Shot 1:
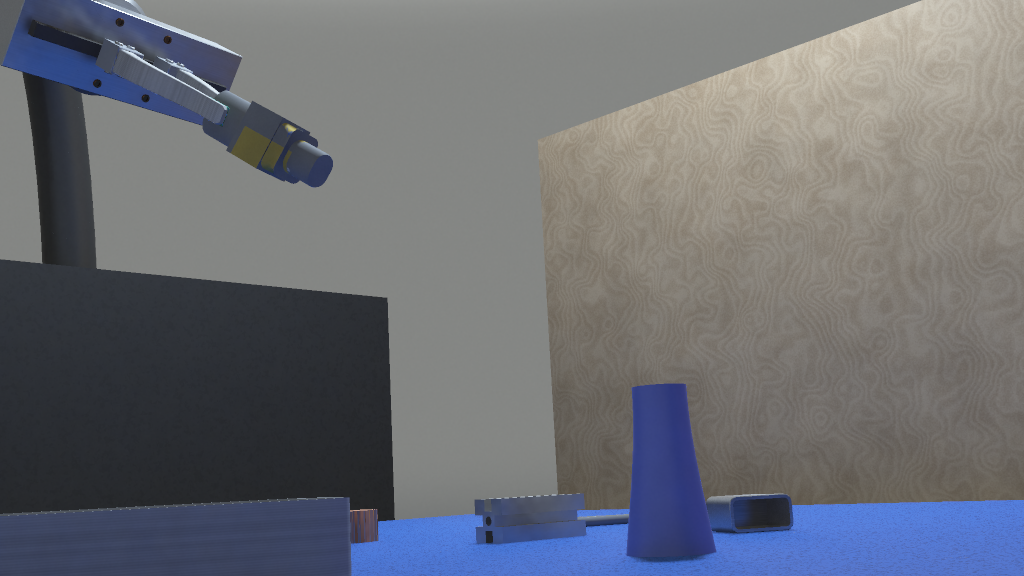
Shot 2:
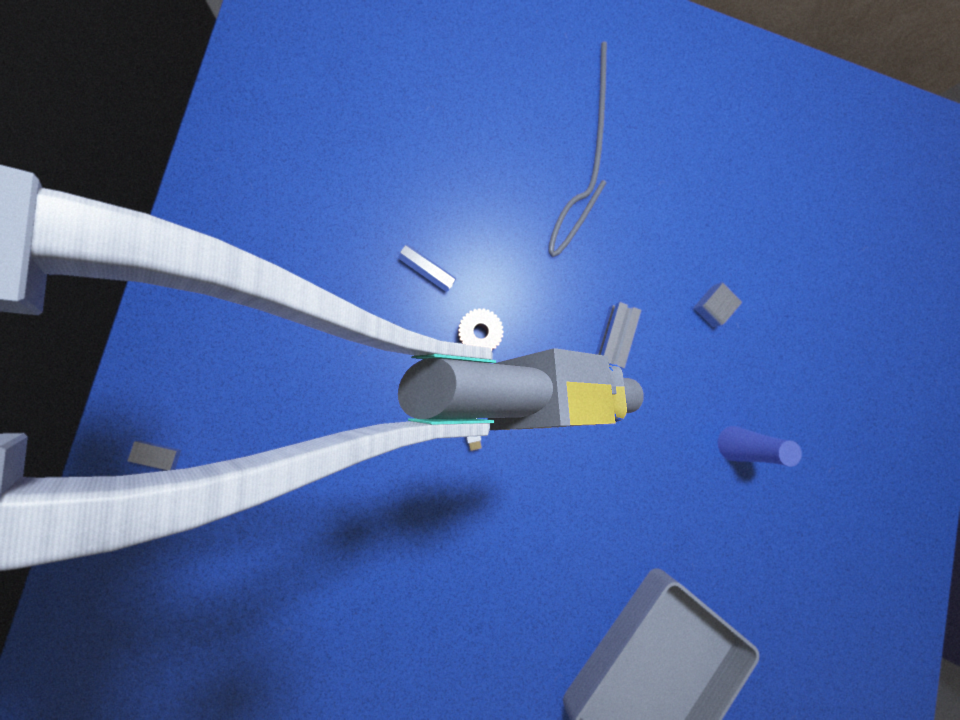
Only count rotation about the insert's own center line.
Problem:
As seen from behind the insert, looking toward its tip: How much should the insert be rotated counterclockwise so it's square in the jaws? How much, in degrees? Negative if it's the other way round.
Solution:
-8
